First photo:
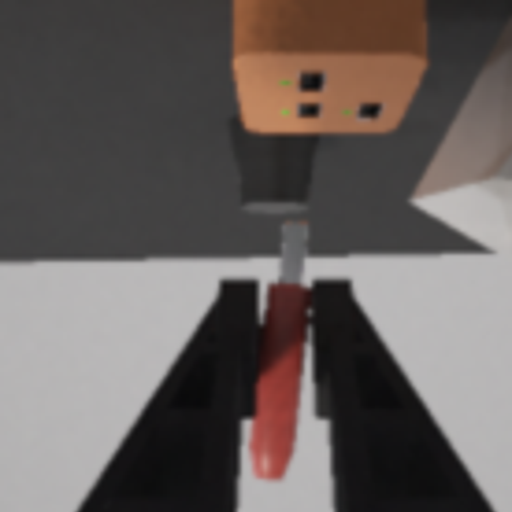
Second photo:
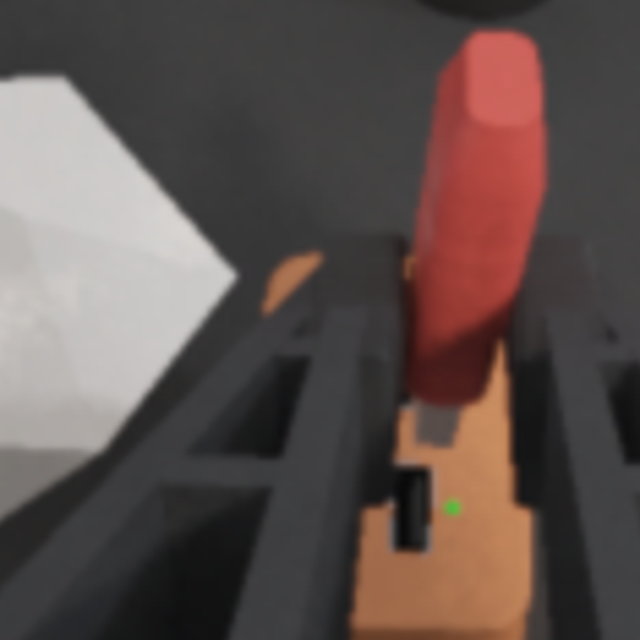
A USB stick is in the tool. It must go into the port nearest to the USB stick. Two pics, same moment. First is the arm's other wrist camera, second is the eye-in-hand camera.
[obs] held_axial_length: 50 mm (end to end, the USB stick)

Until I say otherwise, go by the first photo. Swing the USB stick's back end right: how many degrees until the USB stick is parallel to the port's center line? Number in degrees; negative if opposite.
6
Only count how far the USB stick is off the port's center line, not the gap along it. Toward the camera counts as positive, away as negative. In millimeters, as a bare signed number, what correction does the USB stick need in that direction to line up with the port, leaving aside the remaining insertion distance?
-1.7
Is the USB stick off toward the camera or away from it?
toward
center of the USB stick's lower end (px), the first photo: (296, 226)
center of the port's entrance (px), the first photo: (311, 81)
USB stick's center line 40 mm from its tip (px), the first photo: (274, 428)
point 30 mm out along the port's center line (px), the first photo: (312, 225)
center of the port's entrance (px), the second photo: (411, 507)
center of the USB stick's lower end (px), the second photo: (434, 400)
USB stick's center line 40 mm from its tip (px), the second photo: (485, 157)
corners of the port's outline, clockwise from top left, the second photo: (394, 465), (432, 466), (430, 552), (390, 551)
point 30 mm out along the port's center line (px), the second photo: (406, 390)
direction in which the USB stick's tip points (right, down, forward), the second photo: [-0.13, 0.58, 0.80]
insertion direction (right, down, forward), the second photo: [-0.02, 0.58, 0.81]
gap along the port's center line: 30.6 mm
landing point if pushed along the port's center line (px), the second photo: (435, 519)
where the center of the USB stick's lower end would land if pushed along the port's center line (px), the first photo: (296, 79)
